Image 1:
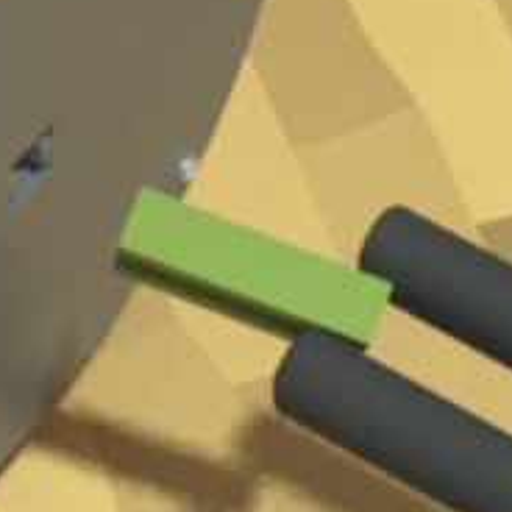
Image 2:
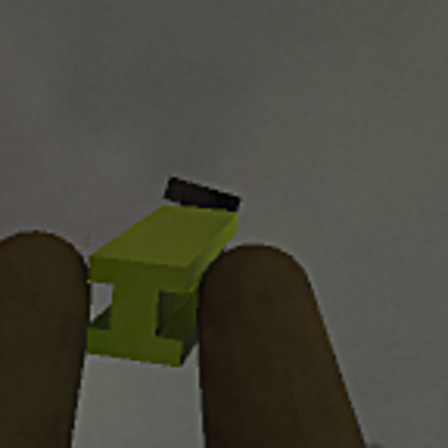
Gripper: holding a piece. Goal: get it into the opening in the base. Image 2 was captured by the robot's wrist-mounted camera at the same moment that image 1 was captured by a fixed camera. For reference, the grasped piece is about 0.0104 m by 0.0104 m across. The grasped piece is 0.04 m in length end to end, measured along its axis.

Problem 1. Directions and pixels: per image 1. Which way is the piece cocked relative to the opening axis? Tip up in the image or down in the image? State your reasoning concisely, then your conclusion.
Tip at x=126, y=229
30 mm back along its center line: x=313, y=302
If it were straight, that would be at x=296, y=323
The difference has a component of 26.2 px up in the image
At about 6.72 px/mm, that's 26.2 / 6.72 = 3.9 mm
Its tail end leans asin(3.9 / 30) = 7° that way, so its tip points down in the image
Answer: Down

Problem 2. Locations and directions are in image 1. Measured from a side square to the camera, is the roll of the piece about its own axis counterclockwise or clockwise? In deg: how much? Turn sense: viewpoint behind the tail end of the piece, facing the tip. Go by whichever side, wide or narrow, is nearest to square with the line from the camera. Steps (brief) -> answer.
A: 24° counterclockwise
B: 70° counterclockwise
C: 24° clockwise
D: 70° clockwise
Across its tip, its midline runs from x=114, y=258 to x=139, y=200
Square to the camera, that would run from x=114, y=261 to x=139, y=197
So it's rolled about 24° clockwise
Answer: C

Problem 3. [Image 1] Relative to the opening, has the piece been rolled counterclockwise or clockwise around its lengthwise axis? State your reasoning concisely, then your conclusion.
Across its tip, its midline runs from x=114, y=258 to x=139, y=200
Matched to the opening, that would run from x=115, y=254 to x=138, y=204
So it's rolled about 14° counterclockwise
Answer: Counterclockwise

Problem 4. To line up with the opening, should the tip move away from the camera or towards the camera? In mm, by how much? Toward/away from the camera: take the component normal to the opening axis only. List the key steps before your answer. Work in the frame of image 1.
Image 1: tip at x=126, y=229, opening at x=30, y=169
Image 2: tip at x=199, y=245, opening at x=194, y=220
Let g be the gap along the axis, d the offset away from image 1's camera, and s the offset downward in image 1
s ≈ 0.9 mm
In image 1 it looks 17.1 mm out along the axis: 0.94 g + 0.33 d = 17.1
In image 2 it looks 3.4 mm out along the axis: 0.33 g - 0.91 d - 0.24 s = 3.4
Solving: g = 17.4 mm, d = 2.3 mm
Answer: 2.3 mm towards

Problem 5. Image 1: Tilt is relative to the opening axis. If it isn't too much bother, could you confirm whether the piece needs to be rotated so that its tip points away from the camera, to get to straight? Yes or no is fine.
Yes

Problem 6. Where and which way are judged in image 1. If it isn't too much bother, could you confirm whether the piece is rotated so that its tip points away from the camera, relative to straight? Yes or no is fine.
No
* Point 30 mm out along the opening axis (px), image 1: x=197, y=261
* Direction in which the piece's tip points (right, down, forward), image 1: [-0.93, -0.36, 0.10]
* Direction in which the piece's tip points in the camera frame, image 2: [0.30, 0.01, 0.95]
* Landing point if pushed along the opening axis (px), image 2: x=195, y=205
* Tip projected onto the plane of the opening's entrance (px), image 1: x=32, y=176
